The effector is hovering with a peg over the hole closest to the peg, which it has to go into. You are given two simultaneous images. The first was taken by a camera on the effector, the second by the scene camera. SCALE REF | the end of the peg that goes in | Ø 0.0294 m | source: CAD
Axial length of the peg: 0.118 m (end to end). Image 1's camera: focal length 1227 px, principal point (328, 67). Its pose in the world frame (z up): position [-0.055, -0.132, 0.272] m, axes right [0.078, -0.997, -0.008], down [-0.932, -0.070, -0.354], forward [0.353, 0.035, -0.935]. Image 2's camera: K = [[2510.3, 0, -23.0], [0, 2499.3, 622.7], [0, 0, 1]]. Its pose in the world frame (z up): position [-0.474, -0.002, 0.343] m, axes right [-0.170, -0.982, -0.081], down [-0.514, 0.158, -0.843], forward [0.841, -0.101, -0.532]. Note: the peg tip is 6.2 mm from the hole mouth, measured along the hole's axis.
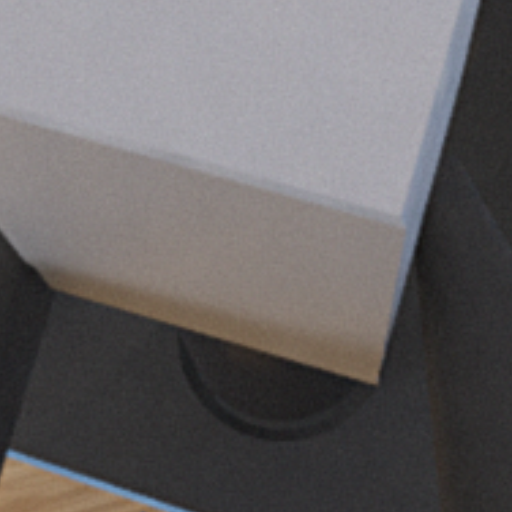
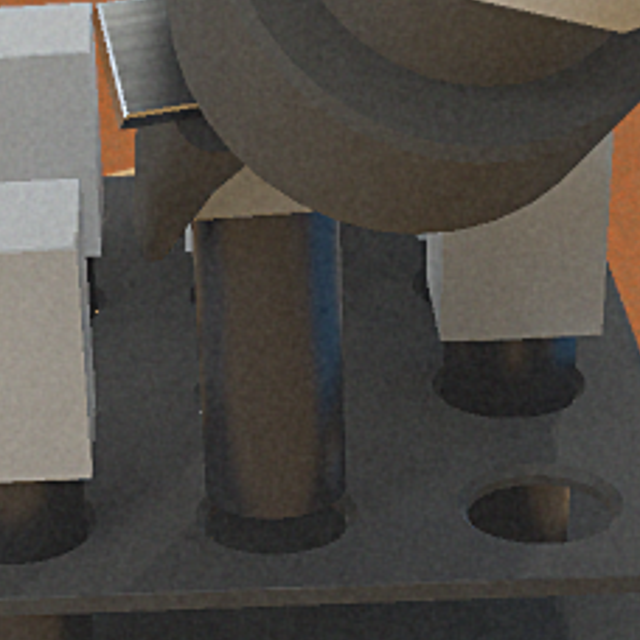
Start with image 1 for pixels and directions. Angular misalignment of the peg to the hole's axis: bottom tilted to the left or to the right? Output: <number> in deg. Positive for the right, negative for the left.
-0.4
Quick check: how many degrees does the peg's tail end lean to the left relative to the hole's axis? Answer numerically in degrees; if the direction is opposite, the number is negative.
-0.4
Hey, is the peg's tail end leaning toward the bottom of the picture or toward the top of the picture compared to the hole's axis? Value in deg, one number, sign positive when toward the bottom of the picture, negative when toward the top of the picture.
-4.1
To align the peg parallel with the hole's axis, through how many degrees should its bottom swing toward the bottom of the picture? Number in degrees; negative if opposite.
-4.1
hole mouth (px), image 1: (284, 329)
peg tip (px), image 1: (282, 323)
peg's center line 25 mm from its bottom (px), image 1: (276, 280)
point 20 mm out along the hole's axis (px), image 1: (278, 308)
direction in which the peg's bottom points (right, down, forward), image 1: [0.00, 0.42, 0.91]
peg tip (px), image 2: (275, 487)
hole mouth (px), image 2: (276, 513)
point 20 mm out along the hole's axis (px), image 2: (274, 429)
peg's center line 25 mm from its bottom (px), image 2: (271, 378)
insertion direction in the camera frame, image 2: [0.08, 0.84, 0.53]
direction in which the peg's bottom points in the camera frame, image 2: [0.09, 0.88, 0.47]
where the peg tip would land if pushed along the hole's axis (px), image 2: (276, 513)
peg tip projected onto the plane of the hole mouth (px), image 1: (284, 329)
